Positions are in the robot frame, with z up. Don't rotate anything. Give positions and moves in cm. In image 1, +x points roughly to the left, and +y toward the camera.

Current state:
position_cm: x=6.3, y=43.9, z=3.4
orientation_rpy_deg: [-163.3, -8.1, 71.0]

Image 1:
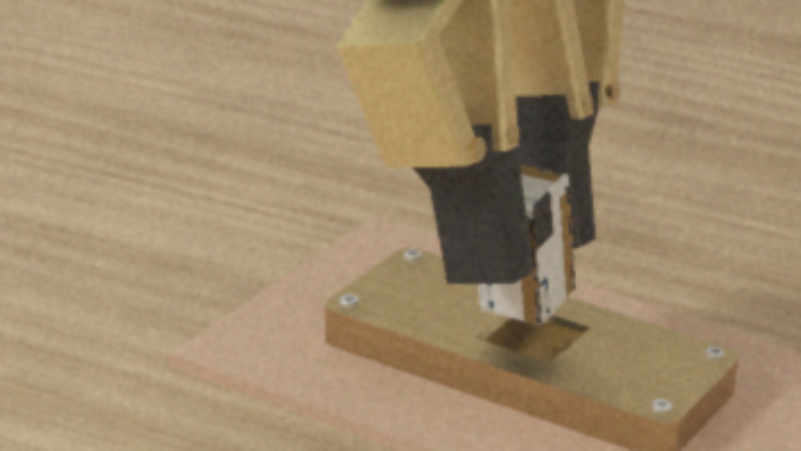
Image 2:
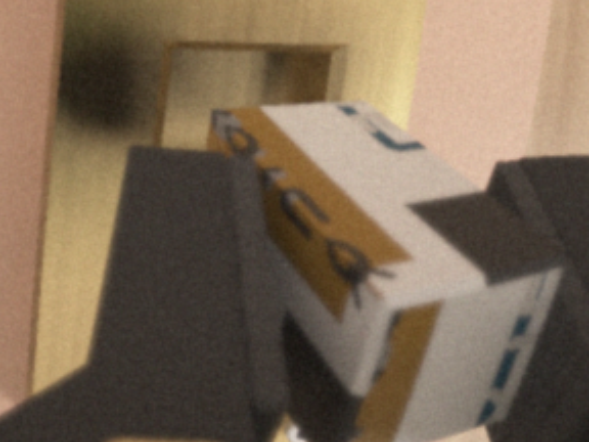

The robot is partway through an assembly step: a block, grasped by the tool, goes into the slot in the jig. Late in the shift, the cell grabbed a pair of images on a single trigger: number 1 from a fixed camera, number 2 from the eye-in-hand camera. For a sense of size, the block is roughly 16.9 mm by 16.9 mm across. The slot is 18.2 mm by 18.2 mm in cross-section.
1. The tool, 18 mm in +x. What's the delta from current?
x=1.8, y=0.0, z=0.0
